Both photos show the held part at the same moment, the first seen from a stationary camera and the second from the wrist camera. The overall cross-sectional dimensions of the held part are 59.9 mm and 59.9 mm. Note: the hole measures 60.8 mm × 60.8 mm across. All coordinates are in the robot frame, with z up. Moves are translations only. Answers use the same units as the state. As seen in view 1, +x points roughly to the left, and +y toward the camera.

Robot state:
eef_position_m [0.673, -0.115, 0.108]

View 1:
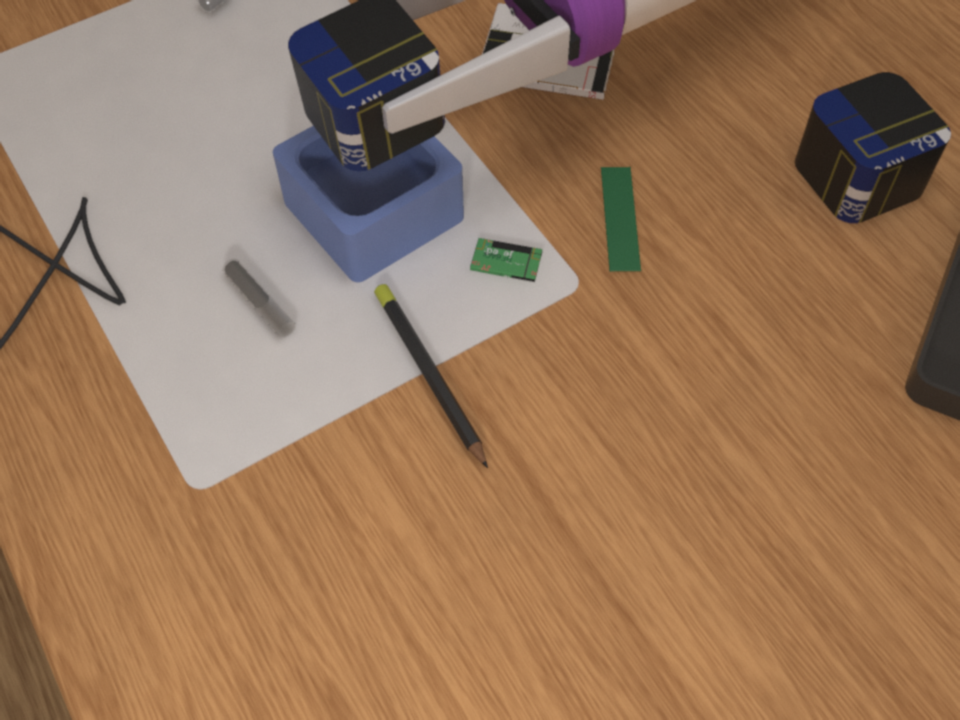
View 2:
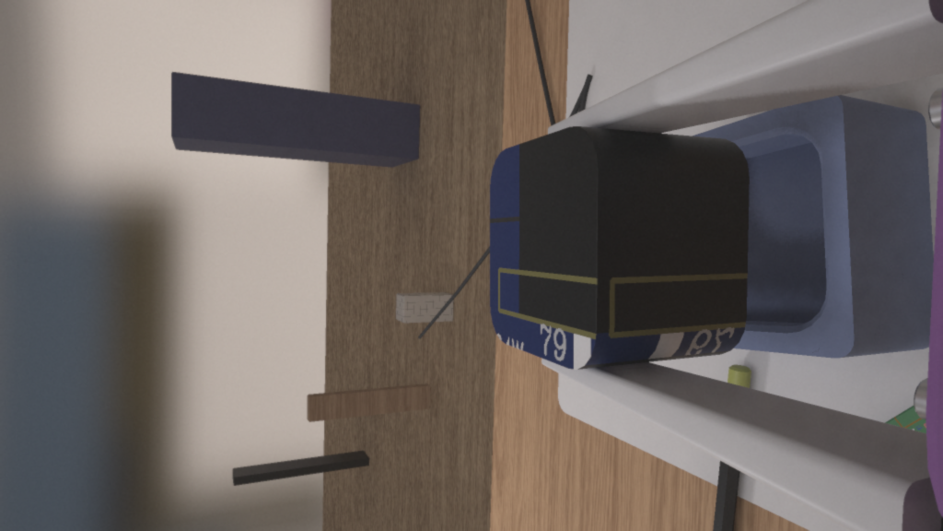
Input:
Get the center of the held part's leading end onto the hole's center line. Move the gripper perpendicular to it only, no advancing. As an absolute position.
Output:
[0.680, -0.116, 0.108]
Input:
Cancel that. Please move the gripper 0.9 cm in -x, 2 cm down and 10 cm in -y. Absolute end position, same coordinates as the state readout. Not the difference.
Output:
[0.664, -0.215, 0.088]
